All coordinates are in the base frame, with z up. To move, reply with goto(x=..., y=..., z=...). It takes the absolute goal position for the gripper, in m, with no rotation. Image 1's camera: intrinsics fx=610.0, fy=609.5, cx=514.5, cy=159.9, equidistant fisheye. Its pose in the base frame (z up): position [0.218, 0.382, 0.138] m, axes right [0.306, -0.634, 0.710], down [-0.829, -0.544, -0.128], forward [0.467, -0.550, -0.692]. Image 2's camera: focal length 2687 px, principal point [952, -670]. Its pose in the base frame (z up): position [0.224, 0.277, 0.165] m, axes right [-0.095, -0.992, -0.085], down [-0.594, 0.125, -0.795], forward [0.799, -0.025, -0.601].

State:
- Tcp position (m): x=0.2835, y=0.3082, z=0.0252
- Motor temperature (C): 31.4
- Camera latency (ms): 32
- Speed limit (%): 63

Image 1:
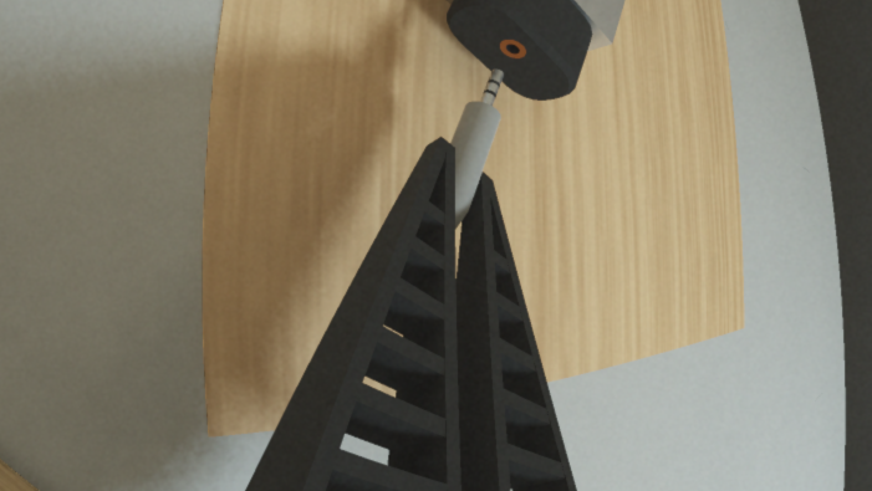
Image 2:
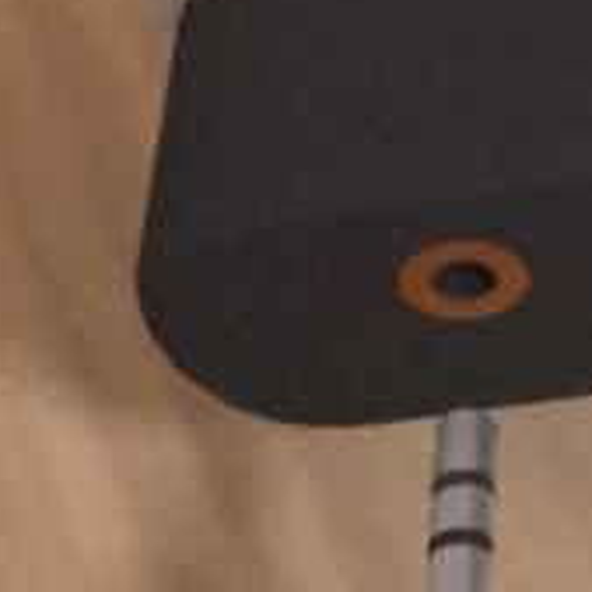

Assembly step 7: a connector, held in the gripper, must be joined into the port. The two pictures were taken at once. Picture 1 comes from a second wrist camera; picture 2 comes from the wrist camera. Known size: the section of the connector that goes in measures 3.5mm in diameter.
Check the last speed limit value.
63%

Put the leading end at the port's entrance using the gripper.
goto(x=0.2911, y=0.3083, z=0.0275)
